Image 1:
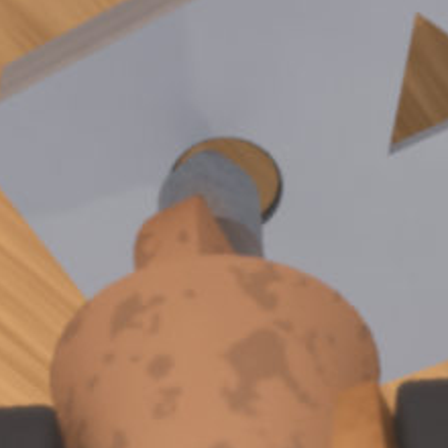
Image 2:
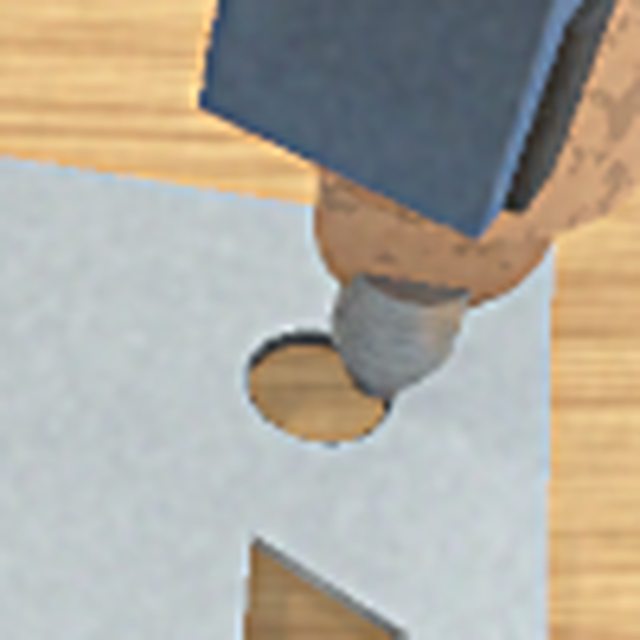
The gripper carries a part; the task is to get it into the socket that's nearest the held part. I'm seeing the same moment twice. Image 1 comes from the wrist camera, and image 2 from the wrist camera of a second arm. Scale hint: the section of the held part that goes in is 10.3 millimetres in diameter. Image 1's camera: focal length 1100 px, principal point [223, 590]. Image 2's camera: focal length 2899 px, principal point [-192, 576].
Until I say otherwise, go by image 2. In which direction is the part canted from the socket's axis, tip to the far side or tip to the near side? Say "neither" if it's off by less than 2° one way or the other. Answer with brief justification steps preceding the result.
Tip at [376, 378]
10 mm back along its center line: [403, 296]
If it were straight, that would be at [403, 296]
The difference has a component of 0.0 px to the far side
At about 8.89 px/mm, that's 0.0 / 8.89 = 0.0 mm
Its rear end leans asin(0.0 / 10) = 0° that way
=> neither
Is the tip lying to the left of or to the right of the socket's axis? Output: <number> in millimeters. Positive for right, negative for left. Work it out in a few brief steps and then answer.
Tip at [376, 378], socket at [319, 385]
Gap along the axis ≈ 2.3 mm
Pushed straight in, it lands at [371, 395]
Its miss has a component of 52.8 px right
Scale that way ≈ 12.02 px/mm
Offset = 52.8 / 12.02 = 4.4 mm
=> +4.4
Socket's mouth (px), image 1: [224, 190]
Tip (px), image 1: [207, 170]
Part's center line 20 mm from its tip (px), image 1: [212, 299]
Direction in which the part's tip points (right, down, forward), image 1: [-0.03, -0.82, 0.57]
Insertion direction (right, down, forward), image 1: [-0.03, -0.82, 0.57]
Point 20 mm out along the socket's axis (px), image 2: [368, 220]
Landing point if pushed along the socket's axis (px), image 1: [207, 157]
